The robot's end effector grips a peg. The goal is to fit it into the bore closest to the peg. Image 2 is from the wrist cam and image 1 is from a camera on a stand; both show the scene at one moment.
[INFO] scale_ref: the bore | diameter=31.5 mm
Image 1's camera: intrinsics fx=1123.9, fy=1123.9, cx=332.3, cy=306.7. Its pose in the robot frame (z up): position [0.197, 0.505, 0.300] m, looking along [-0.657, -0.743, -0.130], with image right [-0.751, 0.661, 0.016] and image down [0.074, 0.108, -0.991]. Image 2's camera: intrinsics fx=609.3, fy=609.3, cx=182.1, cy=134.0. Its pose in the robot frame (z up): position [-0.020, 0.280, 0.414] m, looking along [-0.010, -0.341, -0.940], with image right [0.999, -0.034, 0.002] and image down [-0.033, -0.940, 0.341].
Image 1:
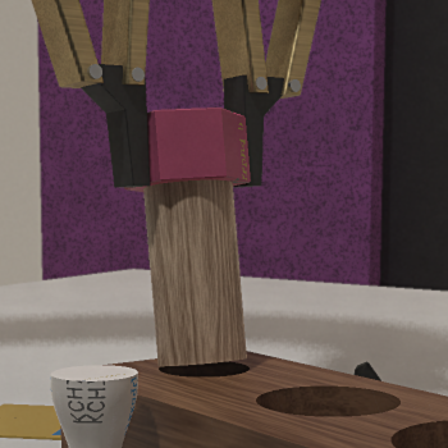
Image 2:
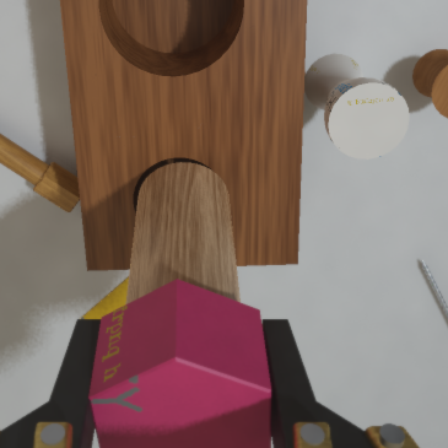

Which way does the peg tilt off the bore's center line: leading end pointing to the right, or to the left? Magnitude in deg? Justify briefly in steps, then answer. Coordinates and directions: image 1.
Leading end at [202, 362]
50 mm back along its center line: [190, 217]
If it were straight, that would be at [202, 216]
The difference has a component of 12.2 px to the left
At about 2.94 px/mm, that's 12.2 / 2.94 = 4.1 mm
Its rear end leans asin(4.1 / 50) = 5° that way, so its leading end points to the right
Answer: right, 5°
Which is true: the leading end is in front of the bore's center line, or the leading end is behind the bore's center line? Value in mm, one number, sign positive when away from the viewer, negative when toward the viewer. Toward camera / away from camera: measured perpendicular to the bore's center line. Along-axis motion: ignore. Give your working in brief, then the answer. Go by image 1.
Image 1: leading end at [202, 362], bore at [204, 368]
Image 2: leading end at [183, 201], bore at [179, 200]
Let g be the gap along the axis, d the offset away from image 1's camera, and s the offset to the right in image 1
s ≈ -0.6 mm
In image 1 it looks 2.2 mm out along the axis: 0.98 g + 0.18 d = 2.2
In image 2 it looks 0.2 mm out along the axis: 0.44 g + 0.76 d - 0.48 s = 0.2
Solving: g = 2.5 mm, d = -1.6 mm
Answer: -1.6
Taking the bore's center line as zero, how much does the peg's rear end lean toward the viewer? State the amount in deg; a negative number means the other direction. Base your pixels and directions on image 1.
-8
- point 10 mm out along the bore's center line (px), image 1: [204, 340]
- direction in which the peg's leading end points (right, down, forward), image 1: [0.08, 1.00, 0.00]
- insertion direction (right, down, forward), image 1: [-0.02, 0.99, 0.13]
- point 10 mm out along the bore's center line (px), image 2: [179, 214]
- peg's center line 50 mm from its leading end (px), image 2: [183, 311]
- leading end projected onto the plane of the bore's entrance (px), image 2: [183, 197]
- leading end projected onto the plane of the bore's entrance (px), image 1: [202, 369]
